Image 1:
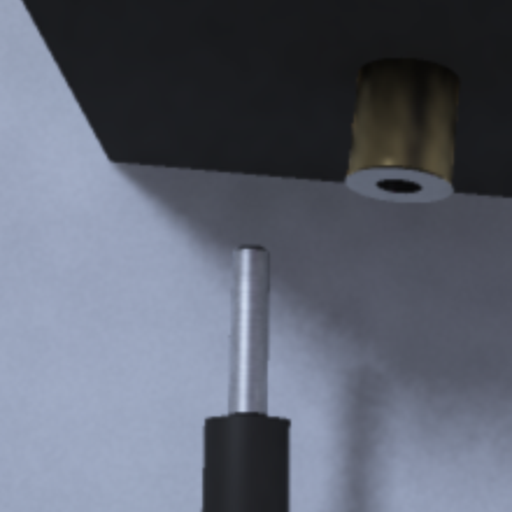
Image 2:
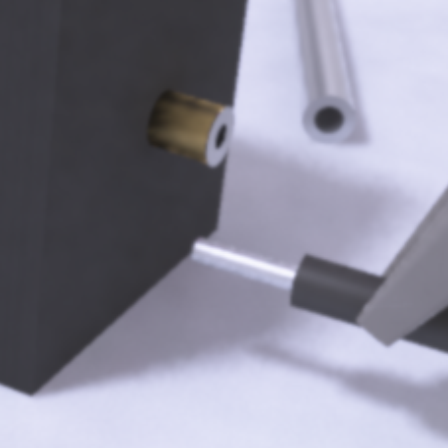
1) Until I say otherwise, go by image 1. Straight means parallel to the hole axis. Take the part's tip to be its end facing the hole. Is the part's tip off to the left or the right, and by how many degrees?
The left, 5°

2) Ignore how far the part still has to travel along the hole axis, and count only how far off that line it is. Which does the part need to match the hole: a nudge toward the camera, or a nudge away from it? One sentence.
It needs a nudge toward the camera.

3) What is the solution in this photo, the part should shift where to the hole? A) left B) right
B

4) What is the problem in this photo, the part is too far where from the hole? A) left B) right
A

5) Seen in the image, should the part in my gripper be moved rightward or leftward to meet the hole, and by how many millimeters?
Rightward, 14.1 mm
